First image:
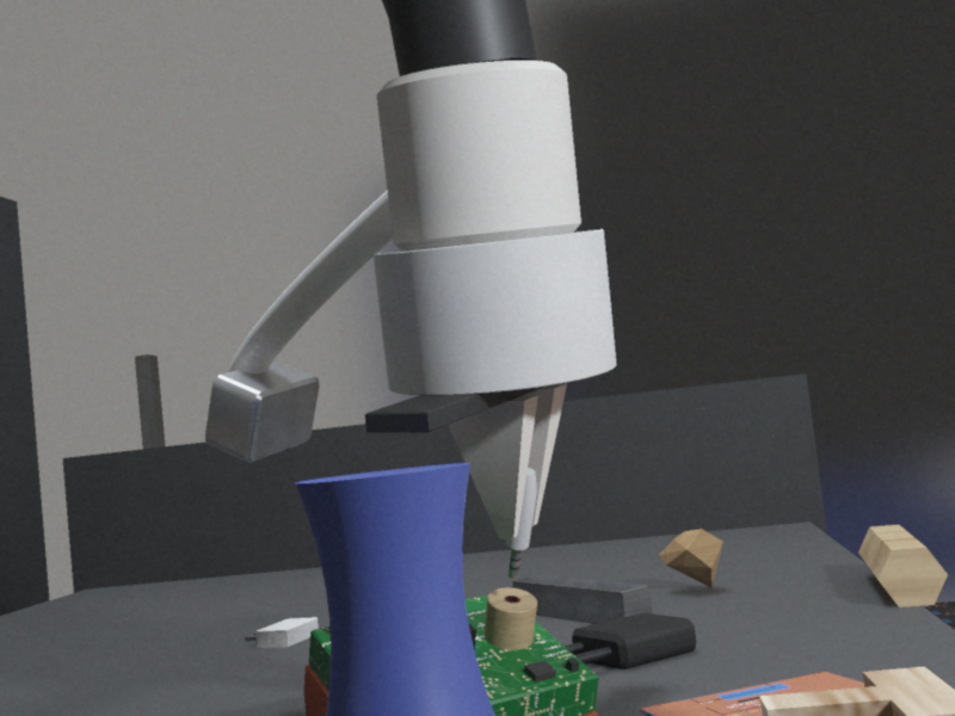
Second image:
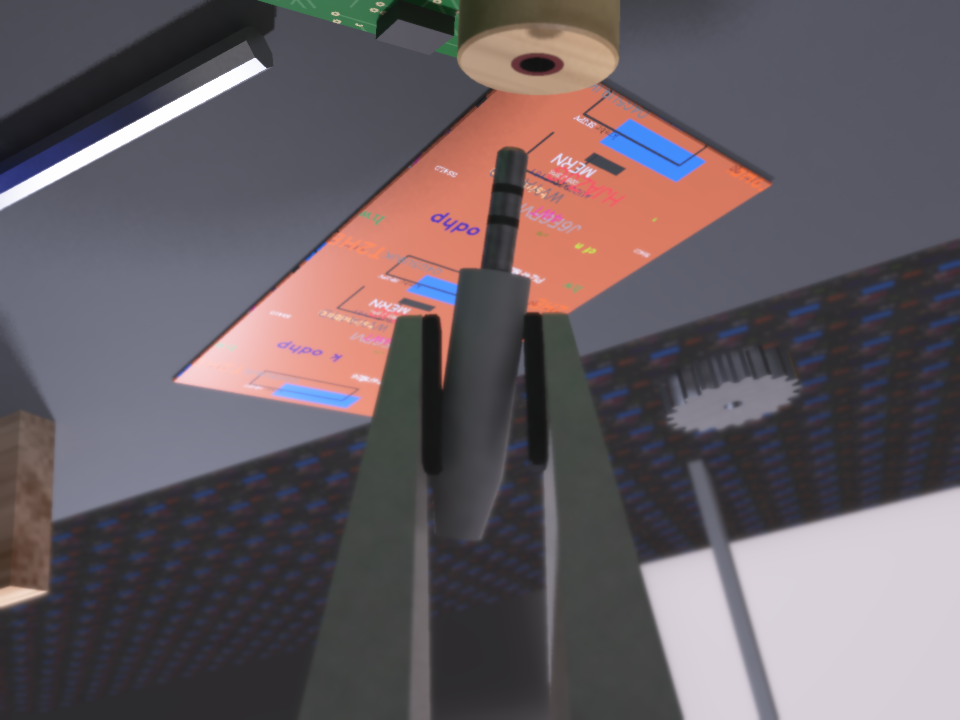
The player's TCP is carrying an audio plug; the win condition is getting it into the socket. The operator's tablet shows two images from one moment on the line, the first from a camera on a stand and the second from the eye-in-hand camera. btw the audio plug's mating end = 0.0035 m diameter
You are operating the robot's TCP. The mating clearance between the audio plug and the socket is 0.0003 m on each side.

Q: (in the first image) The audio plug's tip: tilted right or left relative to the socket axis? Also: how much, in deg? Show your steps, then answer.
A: Tip at [512, 577]
30 mm back along its center line: [523, 504]
If it were straight, that would be at [521, 498]
The difference has a component of 2.7 px right
At about 2.9 px/mm, that's 2.7 / 2.9 = 0.9 mm
Its back end leans asin(0.9 / 30) = 2° that way, so its tip points left
=> left, 2°
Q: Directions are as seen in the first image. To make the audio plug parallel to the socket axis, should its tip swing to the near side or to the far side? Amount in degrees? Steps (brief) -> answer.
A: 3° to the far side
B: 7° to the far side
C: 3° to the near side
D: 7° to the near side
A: If it were straight, the audio plug would be seen about 63° from end-on
It's seen about 56° from end-on
Its back end leans 63 - 56 = 7° to the near side, so its tip points to the far side
=> D
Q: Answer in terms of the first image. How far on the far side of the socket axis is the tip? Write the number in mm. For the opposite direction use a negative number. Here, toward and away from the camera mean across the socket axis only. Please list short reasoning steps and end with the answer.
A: The first image: tip at [512, 577], socket at [512, 599]
The second image: tip at [513, 149], socket at [537, 64]
Let g be the gap along the axis, d the offset away from the first image's camera, and s the offset to the right in the first image
s ≈ -0.7 mm
In the first image it looks 7.6 mm out along the axis: 0.88 g + 0.47 d = 7.6
In the second image it looks -2.3 mm across the axis (right is positive): 0.93 d + 0.37 s = -2.3
Solving: g = 9.8 mm, d = -2.2 mm
=> -2.2
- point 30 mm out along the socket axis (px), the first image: [520, 522]
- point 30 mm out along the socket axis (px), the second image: [529, 331]
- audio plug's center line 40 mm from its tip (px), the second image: [461, 509]
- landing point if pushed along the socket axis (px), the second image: [516, 64]
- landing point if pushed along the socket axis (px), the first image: [510, 602]
